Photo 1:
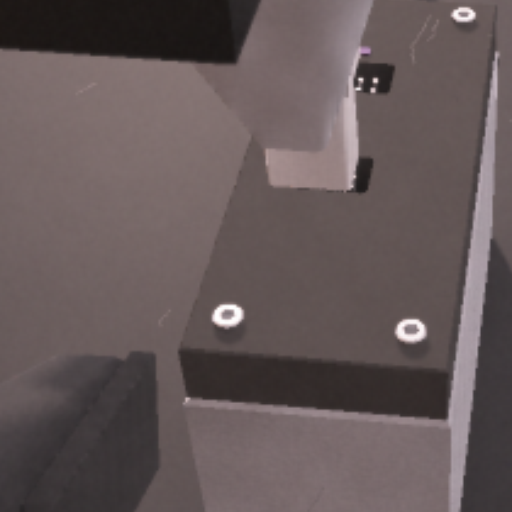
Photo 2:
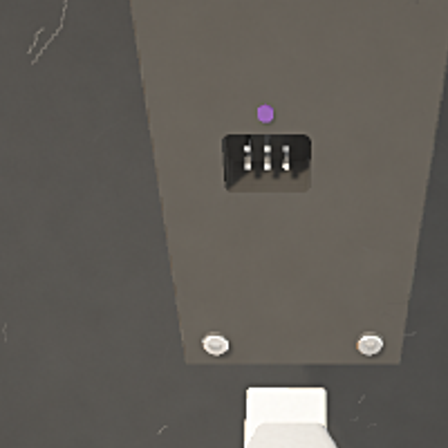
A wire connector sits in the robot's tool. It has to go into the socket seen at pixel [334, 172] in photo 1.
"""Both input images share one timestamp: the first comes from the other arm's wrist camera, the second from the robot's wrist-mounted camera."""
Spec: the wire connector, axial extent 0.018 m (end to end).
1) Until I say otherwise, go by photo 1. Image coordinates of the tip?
[314, 169]

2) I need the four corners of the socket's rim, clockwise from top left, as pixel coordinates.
[302, 152], [374, 157], [366, 193], [292, 188]

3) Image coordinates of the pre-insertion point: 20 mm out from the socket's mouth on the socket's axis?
[326, 67]

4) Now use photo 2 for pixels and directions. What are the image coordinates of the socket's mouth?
[266, 164]

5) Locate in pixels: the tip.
[286, 404]

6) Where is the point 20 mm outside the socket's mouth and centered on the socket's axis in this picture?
[264, 268]

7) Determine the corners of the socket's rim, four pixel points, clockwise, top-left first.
[220, 134], [311, 134], [310, 193], [225, 193]

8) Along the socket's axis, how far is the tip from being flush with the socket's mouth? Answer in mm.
20.8 mm

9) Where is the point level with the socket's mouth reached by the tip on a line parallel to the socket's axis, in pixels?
[287, 300]

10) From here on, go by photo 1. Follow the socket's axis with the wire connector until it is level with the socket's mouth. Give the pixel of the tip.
[323, 282]

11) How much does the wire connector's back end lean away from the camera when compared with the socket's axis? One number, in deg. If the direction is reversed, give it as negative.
-1

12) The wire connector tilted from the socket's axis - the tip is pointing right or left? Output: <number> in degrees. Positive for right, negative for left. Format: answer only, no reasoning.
1

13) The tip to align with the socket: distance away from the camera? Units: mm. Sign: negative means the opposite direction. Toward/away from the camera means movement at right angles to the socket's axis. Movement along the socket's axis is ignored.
22.5

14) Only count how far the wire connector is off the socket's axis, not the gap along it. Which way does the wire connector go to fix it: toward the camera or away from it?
Away from the camera, 22.5 mm.

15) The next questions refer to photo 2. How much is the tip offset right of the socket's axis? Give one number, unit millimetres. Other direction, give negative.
3.1
